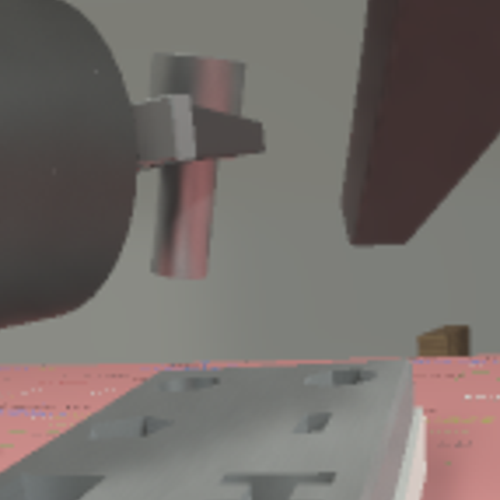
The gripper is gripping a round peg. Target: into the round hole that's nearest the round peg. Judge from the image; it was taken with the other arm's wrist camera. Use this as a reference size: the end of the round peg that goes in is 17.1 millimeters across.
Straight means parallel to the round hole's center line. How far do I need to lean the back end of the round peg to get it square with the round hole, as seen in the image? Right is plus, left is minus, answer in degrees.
-11°

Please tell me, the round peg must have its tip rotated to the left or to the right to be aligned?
To the right.

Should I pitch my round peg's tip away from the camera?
No.
